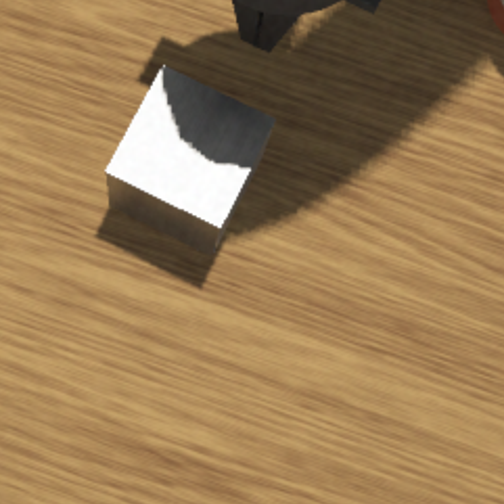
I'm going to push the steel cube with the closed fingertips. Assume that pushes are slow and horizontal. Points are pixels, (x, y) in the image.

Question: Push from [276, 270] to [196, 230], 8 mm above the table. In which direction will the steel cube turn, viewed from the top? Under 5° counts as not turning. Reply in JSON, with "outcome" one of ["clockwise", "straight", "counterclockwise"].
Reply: {"outcome": "clockwise"}
